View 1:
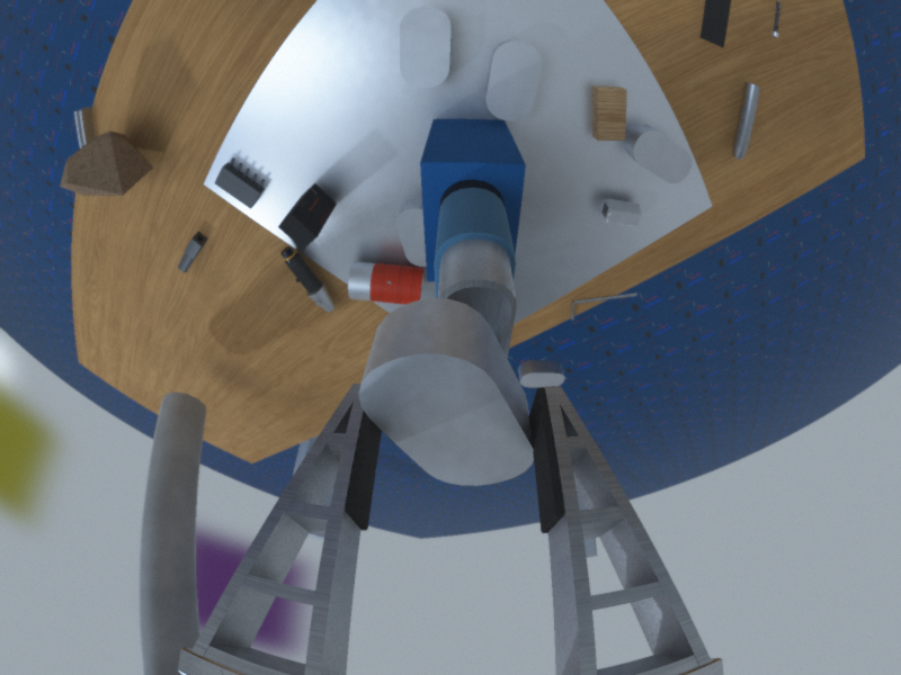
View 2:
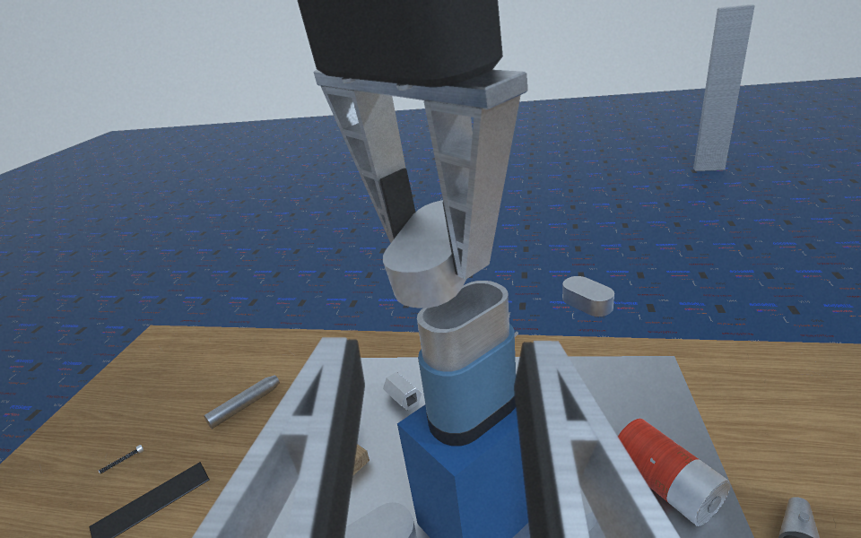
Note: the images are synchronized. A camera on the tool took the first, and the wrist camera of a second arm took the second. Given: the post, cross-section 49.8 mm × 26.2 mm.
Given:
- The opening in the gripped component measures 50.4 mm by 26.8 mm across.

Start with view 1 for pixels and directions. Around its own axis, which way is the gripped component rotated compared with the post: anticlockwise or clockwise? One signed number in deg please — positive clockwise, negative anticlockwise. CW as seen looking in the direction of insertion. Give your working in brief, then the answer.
Across its leading end, its midline runs from (409, 394) to (509, 362)
Matched to the post, that would run from (401, 377) to (512, 380)
So it's rolled about 26° anticlockwise
Answer: -26
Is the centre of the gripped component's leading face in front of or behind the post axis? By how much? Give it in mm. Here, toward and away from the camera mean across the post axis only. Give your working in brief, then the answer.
View 1: leading end at (456, 379), post at (475, 334)
View 2: leading end at (440, 267), post at (463, 304)
Let g be the gap along the axis, d the offset away from view 1's camera, and s the offset to the right in view 1
s ≈ -5.7 mm
In view 1 it looks 11.8 mm out along the axis: 0.74 g + 0.67 d + 0.02 s = 11.8
In view 2 it looks -8.3 mm across the axis (right is positive): 0.75 d - 0.66 s = -8.3
Solving: g = 30.7 mm, d = -16.1 mm
Answer: in front, 16.1 mm
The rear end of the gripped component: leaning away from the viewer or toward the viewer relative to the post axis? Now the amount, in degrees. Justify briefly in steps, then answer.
Leading end at (456, 379)
10 mm back along its center line: (456, 408)
If it were straight, that would be at (456, 412)
The difference has a component of 3.0 px toward the viewer
At about 1.99 px/mm, that's 3.0 / 1.99 = 1.5 mm
Its rear end leans asin(1.5 / 10) = 9° that way, so its leading end points away from the viewer
Answer: toward, 9°
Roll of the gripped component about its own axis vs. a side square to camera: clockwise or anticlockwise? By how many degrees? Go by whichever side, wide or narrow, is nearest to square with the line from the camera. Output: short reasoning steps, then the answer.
Across its leading end, its midline runs from (409, 394) to (509, 362)
Square to the camera, that would run from (401, 377) to (512, 380)
So it's rolled about 26° anticlockwise
Answer: anticlockwise, 26°
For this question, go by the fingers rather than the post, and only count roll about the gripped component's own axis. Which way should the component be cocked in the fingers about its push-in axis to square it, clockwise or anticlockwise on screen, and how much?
clockwise, 26°
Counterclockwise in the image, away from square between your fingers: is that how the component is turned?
Yes
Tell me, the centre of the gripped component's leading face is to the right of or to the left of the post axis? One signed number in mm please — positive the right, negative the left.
-5.7
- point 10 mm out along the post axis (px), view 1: (475, 356)
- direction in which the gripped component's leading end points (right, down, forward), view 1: [0.03, -0.64, 0.77]
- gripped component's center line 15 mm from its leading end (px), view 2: (432, 239)
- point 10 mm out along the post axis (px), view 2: (461, 287)
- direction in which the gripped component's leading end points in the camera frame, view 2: [0.22, 0.79, 0.57]
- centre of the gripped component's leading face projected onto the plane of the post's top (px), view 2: (447, 324)
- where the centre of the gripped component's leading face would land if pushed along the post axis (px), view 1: (458, 300)
